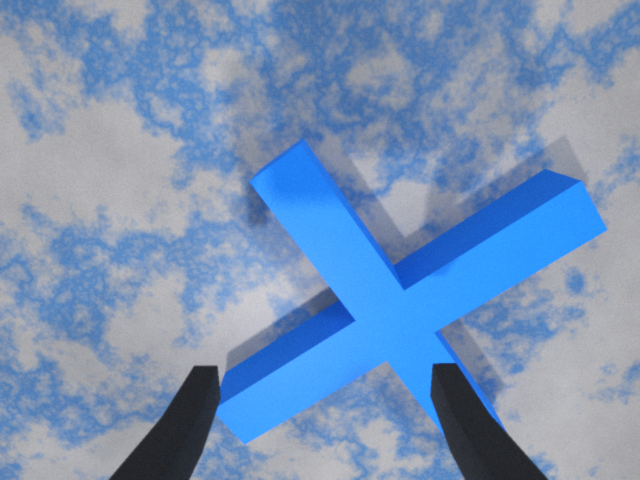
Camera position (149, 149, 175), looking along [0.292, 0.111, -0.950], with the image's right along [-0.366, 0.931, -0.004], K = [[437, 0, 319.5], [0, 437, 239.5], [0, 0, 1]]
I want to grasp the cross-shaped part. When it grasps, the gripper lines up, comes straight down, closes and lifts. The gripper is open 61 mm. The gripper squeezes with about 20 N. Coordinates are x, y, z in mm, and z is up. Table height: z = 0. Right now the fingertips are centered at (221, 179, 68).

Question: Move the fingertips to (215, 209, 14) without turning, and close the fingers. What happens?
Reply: It's held firmly, and lifts cleanly.

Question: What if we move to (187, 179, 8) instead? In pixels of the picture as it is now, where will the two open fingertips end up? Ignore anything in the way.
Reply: (279, 219) and (433, 217)

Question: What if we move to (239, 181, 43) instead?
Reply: (226, 381) and (398, 380)

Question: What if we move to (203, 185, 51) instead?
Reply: (267, 309) and (462, 307)

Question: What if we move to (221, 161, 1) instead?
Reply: (213, 272) and (356, 270)

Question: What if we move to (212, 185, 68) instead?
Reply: (248, 364) and (463, 362)
